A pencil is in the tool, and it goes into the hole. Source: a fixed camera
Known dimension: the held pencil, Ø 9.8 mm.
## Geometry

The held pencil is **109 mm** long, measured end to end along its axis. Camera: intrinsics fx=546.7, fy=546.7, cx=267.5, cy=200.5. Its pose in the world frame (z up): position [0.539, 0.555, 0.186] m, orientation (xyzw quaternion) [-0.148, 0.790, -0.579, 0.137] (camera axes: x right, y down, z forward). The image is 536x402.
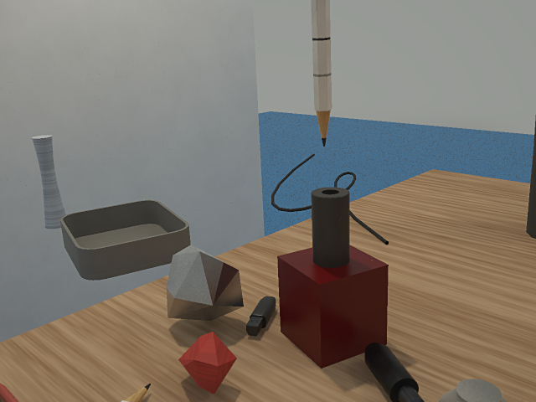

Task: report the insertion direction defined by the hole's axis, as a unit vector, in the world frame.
[0.00, 0.00, -1.00]
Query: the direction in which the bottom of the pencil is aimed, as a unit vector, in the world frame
[0.01, -0.07, -1.00]
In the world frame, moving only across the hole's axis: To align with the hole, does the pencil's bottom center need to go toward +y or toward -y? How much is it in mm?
+y, 0.4 mm
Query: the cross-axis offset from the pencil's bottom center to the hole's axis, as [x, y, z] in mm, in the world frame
[-3.5, 0.4, 0.0]
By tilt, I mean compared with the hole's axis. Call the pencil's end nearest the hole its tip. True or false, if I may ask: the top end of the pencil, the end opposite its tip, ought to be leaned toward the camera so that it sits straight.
False
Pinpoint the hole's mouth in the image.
(330,192)
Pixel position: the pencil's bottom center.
(324,146)
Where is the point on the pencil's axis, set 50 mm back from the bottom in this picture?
(321,56)
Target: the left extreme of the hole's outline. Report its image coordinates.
(321,192)
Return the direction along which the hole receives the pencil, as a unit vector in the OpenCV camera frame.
[0.05, 0.96, 0.29]
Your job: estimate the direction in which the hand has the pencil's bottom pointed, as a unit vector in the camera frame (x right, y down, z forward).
[0.06, 0.93, 0.35]
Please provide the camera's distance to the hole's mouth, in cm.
32.0 cm
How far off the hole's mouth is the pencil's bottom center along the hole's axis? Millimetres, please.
26.8 mm
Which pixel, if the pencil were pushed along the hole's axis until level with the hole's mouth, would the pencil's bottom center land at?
(324,191)
